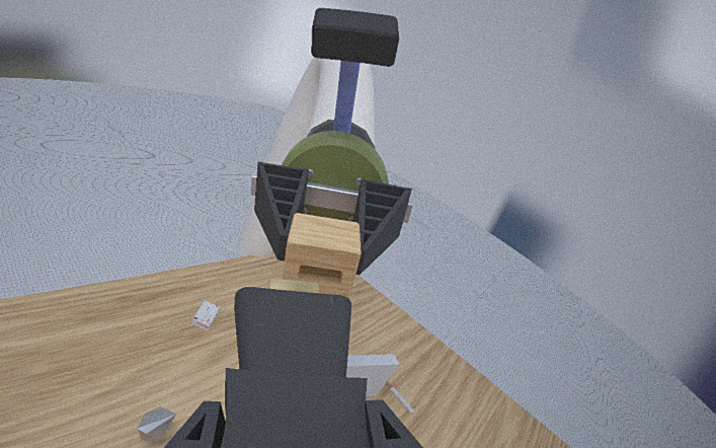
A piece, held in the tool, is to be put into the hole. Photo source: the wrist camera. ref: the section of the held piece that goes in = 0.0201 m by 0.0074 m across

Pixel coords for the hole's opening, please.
(320, 274)
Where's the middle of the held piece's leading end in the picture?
(292, 287)
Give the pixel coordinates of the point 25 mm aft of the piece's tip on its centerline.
(292, 332)
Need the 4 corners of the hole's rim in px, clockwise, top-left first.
(299, 264), (343, 271), (340, 285), (297, 278)
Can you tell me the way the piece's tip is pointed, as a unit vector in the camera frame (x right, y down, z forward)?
[0.03, -0.53, 0.85]
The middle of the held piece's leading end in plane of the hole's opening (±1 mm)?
No
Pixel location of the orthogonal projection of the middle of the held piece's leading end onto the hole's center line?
(316, 312)
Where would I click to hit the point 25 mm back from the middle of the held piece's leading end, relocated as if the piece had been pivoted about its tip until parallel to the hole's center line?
(283, 330)
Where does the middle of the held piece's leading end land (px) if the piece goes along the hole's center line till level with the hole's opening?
(299, 250)
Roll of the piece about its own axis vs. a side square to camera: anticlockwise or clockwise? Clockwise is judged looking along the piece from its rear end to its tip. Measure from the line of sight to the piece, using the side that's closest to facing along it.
Clockwise
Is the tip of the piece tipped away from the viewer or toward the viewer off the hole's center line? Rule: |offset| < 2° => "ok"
ok
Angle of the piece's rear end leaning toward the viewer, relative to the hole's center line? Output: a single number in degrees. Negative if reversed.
-1
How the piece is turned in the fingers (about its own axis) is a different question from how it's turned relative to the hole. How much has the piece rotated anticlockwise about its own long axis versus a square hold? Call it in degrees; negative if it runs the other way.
-8
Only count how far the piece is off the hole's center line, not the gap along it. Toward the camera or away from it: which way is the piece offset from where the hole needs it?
Toward
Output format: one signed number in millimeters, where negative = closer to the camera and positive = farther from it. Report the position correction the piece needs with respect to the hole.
12
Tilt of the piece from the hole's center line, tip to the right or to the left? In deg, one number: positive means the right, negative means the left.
-7
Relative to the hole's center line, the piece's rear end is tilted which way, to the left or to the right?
Right
